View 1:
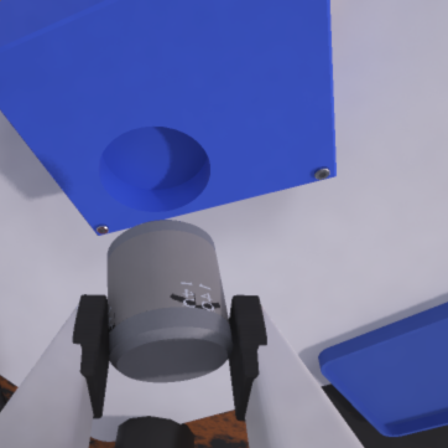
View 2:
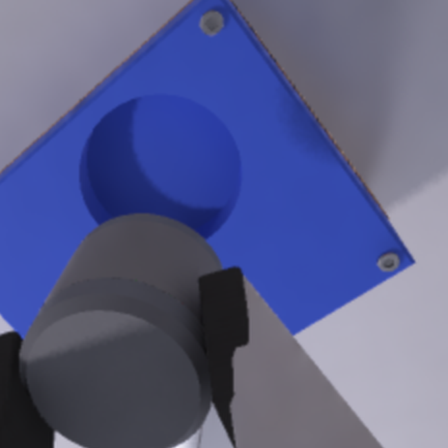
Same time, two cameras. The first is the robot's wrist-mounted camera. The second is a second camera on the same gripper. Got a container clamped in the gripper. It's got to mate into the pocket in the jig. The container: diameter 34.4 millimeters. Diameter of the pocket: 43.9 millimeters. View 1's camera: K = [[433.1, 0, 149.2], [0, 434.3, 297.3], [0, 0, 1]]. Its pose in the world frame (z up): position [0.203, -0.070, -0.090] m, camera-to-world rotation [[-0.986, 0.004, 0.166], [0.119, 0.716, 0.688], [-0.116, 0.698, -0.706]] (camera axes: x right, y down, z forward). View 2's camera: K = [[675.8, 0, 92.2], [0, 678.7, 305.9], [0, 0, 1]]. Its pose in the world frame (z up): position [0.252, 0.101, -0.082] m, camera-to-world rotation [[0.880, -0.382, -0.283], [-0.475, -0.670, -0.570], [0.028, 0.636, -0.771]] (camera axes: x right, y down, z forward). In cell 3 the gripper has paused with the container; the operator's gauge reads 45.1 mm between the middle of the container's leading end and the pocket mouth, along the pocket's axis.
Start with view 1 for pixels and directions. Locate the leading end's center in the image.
[160, 251]
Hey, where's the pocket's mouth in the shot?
[154, 173]
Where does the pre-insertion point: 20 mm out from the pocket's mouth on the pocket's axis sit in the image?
[153, 212]
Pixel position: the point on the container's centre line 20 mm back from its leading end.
[166, 305]
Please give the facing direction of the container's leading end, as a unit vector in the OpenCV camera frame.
[-0.07, -0.85, 0.52]
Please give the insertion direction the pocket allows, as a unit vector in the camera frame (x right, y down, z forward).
[0.02, -0.86, 0.51]
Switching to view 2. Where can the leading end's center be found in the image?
[147, 284]
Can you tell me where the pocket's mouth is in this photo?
[159, 178]
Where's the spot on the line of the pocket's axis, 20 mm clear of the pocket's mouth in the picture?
[153, 202]
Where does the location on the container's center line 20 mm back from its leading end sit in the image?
[130, 332]
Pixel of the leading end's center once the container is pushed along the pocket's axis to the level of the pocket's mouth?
[160, 212]
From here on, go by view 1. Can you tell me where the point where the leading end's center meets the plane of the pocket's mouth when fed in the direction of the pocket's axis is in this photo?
[161, 154]
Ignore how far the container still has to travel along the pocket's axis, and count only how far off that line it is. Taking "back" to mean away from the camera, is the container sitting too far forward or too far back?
too far forward
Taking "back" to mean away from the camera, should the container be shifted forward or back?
back
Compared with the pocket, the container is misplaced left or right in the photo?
Right
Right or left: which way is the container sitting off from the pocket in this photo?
right
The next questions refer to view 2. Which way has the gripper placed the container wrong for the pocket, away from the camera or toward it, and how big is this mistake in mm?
Away from the camera, 9.5 mm.
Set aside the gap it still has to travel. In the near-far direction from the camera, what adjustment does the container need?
Move it nearer the camera.
